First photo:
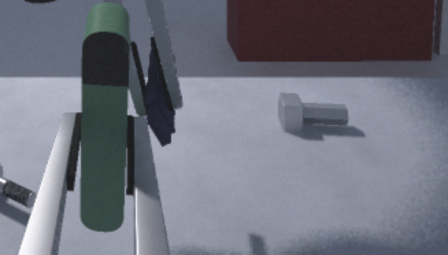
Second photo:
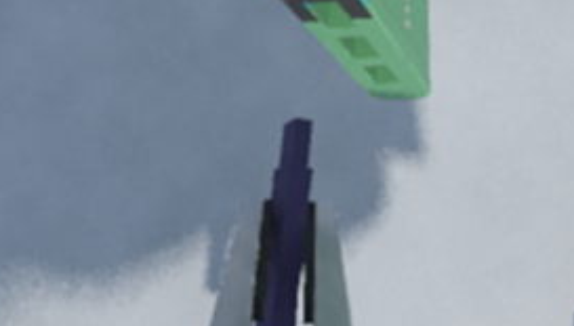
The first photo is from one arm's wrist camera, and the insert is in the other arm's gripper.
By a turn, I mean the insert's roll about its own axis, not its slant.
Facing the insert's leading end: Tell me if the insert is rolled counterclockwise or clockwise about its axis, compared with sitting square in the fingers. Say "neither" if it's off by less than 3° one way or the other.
counterclockwise
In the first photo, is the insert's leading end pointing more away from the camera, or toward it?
toward
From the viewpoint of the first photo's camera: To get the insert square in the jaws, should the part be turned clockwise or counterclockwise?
clockwise
